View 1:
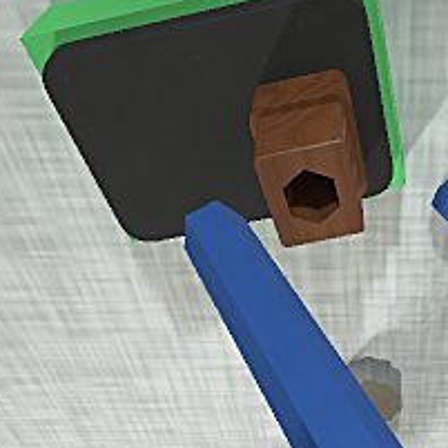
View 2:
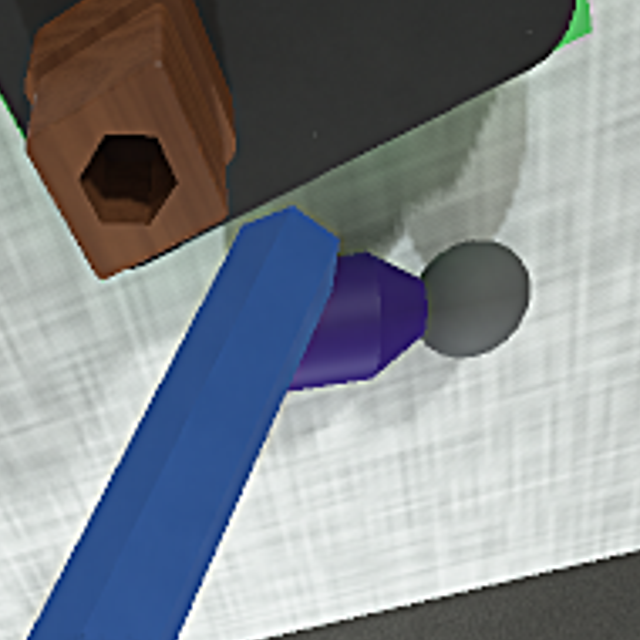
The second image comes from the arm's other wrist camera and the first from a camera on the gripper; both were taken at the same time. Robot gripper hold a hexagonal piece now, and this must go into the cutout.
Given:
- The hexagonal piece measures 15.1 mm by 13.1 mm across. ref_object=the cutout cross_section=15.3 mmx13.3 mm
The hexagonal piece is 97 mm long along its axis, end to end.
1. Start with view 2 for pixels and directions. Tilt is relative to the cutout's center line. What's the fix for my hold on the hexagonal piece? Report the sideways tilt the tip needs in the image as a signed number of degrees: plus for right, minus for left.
-21°
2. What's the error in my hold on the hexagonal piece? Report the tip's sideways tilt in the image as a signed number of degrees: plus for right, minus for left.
21°
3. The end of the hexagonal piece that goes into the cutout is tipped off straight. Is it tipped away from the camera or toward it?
toward
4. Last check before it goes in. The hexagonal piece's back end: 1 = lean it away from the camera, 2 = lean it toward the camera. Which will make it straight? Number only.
2
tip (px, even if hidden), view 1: (213, 231)
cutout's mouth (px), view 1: (311, 197)
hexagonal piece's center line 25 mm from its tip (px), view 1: (248, 289)
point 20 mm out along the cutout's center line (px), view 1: (313, 241)
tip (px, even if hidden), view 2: (289, 254)
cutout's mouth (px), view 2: (127, 181)
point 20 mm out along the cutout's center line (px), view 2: (123, 249)
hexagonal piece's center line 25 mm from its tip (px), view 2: (229, 379)
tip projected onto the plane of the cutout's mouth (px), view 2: (278, 170)
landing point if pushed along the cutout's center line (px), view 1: (221, 179)
